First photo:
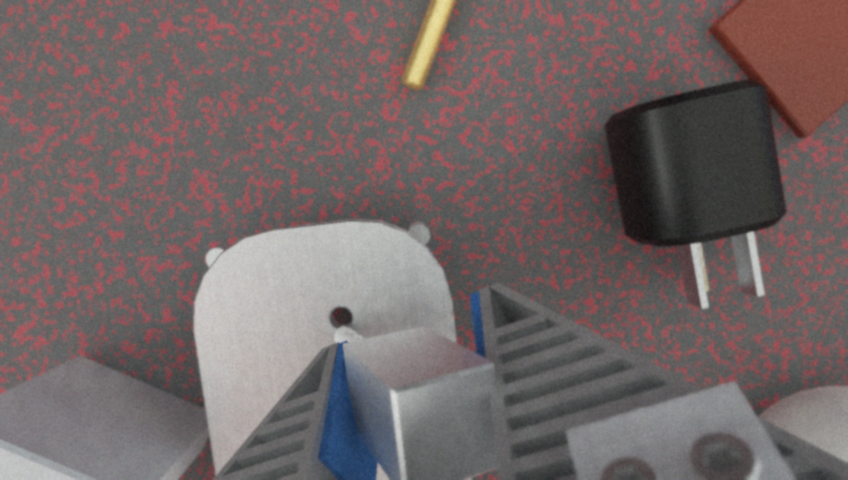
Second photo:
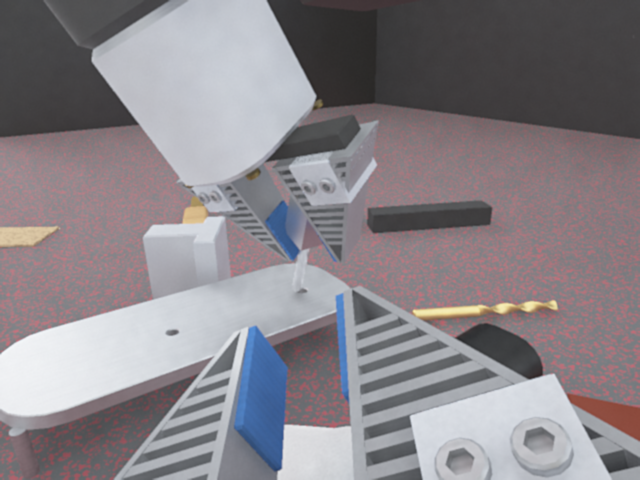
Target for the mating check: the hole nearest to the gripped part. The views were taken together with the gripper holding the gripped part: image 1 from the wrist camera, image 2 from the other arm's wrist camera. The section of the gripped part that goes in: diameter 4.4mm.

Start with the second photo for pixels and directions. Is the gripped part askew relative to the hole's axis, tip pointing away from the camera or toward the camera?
away

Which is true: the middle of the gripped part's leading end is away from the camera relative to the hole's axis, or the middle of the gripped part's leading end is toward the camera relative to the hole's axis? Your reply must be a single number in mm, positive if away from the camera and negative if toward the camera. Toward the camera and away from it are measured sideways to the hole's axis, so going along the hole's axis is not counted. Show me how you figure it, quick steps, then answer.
The second photo: tip at (296, 291), hole at (302, 290)
The first photo: tip at (341, 333), hole at (341, 318)
Let g be the gap along the axis, d the offset away from the second photo's camera, and s the offset to the right in the second photo
s ≈ -2.9 mm
In the second photo it looks -0.3 mm out along the axis: 0.89 g + 0.47 d = -0.3
In the first photo it looks 1.7 mm across the axis (right is positive): -0.99 d - 0.1 s = 1.7
Solving: g = 0.4 mm, d = -1.4 mm
Final answer: -1.4

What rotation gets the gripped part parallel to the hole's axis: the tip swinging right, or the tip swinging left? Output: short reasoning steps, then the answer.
Tip at (296, 291)
30 mm back along its center line: (305, 242)
If it were straight, that would be at (293, 230)
The difference has a component of 11.2 px right
At about 2.31 px/mm, that's 11.2 / 2.31 = 4.8 mm
Its back end leans asin(4.8 / 30) = 9° that way, so its tip points left
Final answer: right

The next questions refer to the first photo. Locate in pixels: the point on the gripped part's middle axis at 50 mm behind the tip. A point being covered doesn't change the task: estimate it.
(429, 411)

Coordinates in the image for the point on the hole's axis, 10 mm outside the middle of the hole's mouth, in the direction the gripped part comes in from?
(334, 329)

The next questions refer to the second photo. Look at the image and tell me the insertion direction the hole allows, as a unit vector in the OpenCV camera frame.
[0.02, 0.93, 0.38]

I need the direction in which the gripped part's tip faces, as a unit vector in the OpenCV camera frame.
[-0.15, 0.76, 0.64]

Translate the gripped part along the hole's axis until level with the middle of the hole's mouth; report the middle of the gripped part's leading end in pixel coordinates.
(296, 292)

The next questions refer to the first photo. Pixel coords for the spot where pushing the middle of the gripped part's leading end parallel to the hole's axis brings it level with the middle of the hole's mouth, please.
(341, 333)

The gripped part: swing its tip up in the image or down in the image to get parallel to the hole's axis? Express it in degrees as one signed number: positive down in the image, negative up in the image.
-1

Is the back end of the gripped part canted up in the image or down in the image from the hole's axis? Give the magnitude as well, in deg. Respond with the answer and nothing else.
up, 1 degree
